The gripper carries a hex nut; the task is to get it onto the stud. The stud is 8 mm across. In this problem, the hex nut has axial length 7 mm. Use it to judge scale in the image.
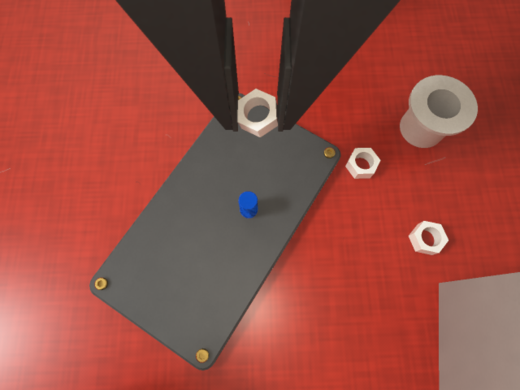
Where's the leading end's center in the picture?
(259, 117)
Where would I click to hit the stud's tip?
(248, 200)
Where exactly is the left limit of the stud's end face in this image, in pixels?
(238, 200)
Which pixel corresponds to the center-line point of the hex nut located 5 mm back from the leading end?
(257, 111)
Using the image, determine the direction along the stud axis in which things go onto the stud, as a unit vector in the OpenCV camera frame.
[0.00, 0.29, 0.96]
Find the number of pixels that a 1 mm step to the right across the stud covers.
2.5
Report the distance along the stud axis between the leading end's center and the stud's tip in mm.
28.1 mm
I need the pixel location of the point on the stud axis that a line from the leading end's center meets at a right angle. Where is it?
(245, 175)
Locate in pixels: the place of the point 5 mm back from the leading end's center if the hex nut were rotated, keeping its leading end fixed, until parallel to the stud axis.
(259, 109)
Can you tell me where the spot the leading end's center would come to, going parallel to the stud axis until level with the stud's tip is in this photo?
(259, 150)
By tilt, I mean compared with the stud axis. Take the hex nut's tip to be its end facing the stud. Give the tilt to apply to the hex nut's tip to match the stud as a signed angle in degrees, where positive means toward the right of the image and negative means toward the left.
-9°
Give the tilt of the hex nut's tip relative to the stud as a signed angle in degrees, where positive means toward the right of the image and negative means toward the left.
+9°
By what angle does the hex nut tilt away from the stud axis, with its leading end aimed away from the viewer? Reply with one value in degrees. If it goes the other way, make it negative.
8
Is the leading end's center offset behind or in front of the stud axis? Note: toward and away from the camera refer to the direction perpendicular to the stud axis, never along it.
behind
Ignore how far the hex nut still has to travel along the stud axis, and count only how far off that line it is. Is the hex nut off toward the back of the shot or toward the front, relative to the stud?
Toward the back
